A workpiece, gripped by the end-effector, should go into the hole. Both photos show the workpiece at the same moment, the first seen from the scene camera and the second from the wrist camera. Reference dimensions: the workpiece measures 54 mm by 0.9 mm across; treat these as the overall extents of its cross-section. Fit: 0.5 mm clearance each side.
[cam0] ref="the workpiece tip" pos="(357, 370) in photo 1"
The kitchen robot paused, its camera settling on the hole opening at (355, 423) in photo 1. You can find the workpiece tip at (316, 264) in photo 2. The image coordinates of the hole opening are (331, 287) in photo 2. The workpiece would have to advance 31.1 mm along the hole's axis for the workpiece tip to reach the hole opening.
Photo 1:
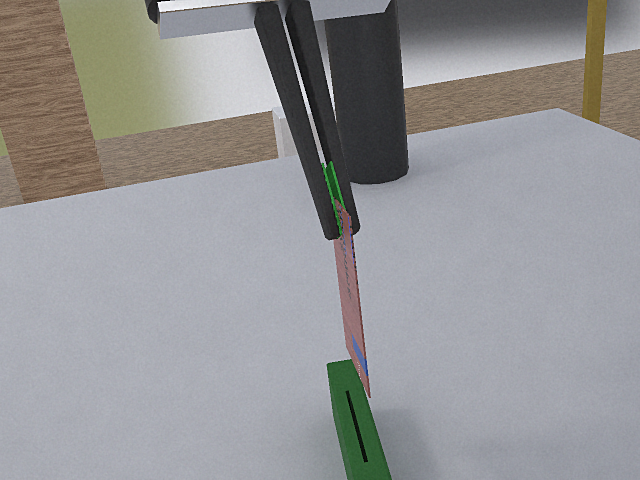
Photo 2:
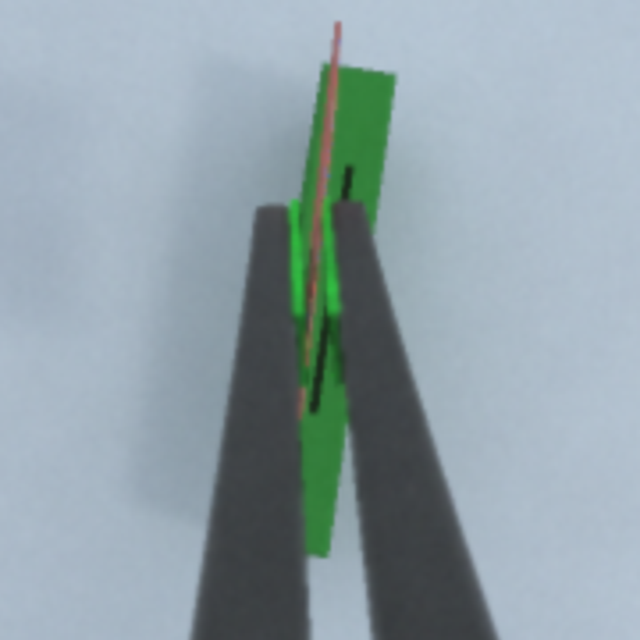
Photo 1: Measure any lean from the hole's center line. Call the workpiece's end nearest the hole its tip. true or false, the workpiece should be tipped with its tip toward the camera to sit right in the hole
false
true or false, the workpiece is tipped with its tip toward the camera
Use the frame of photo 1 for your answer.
true
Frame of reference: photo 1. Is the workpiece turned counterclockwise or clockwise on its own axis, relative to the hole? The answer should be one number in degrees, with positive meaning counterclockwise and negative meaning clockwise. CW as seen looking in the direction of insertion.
2.5
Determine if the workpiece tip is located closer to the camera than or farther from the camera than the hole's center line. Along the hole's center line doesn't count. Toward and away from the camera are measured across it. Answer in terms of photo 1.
Farther
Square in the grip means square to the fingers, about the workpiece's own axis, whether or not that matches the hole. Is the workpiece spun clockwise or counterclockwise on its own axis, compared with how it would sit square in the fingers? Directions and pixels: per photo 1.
Clockwise
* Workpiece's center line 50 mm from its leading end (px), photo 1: (346, 275)
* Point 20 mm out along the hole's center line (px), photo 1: (352, 392)
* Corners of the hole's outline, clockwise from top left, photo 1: (345, 391), (348, 390), (368, 461), (363, 461)
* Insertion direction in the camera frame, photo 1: [0.11, 0.90, 0.42]
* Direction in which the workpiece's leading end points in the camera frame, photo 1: [0.12, 0.95, 0.30]
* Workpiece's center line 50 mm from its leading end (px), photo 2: (316, 244)
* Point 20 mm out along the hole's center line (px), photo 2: (335, 270)
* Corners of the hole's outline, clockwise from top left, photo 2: (345, 166), (354, 167), (318, 413), (308, 411)
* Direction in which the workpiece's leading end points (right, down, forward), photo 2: [-0.08, 0.22, 0.97]
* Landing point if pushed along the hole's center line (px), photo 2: (312, 291)
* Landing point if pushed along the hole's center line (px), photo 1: (362, 420)
